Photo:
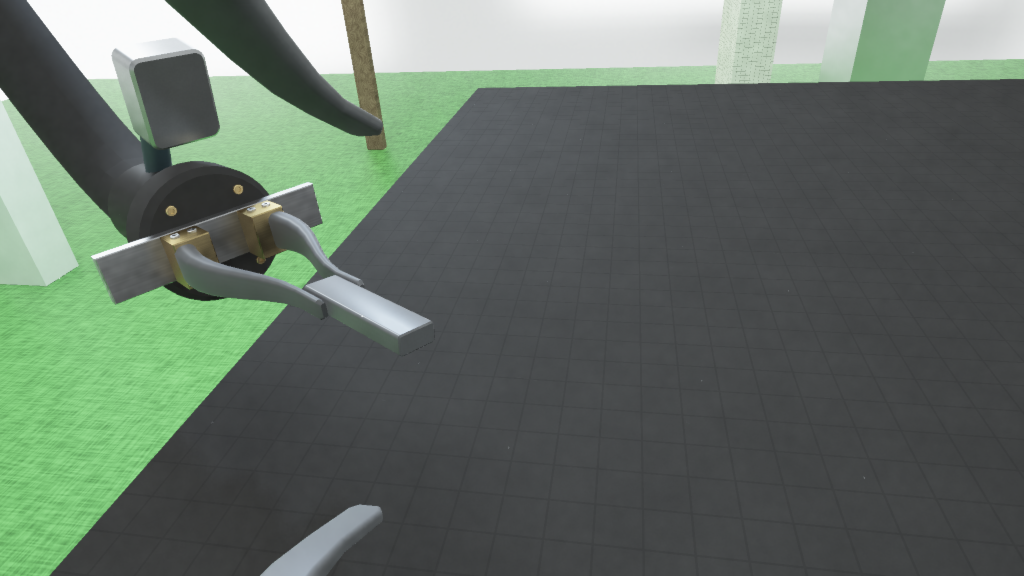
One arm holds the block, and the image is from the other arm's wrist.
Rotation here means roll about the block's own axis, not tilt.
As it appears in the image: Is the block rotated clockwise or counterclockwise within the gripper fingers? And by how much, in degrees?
5° clockwise
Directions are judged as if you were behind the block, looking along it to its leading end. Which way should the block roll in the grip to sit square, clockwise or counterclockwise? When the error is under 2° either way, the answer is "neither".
Clockwise
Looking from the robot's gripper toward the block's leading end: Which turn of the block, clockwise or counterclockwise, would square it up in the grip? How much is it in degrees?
5° clockwise
